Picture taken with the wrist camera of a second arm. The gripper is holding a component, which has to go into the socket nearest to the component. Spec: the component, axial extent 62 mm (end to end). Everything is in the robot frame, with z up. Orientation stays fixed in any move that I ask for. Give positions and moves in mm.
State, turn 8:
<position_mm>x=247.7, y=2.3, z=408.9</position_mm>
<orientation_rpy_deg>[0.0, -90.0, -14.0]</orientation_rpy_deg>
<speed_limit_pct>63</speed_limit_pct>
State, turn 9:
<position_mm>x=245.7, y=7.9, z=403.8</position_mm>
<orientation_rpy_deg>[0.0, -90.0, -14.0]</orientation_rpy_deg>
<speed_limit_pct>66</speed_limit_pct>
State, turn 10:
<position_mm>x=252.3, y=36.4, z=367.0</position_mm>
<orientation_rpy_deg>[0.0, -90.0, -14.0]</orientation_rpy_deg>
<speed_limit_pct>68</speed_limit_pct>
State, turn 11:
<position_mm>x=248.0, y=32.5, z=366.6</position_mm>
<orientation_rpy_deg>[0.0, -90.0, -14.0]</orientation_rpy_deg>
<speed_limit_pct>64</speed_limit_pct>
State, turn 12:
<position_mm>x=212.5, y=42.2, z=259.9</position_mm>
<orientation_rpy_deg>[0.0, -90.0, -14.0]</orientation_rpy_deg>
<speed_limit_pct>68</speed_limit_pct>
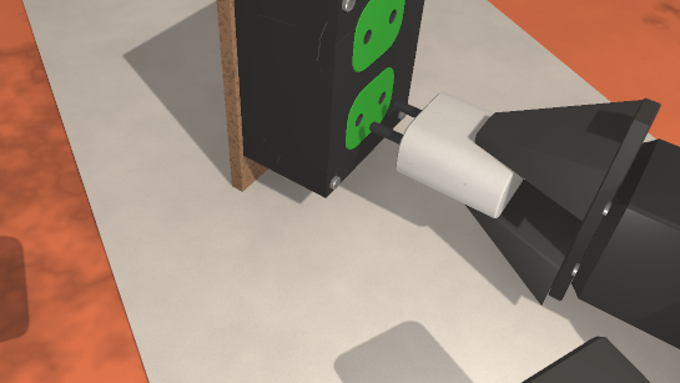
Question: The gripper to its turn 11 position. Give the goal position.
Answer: x=248.0, y=32.5, z=366.6
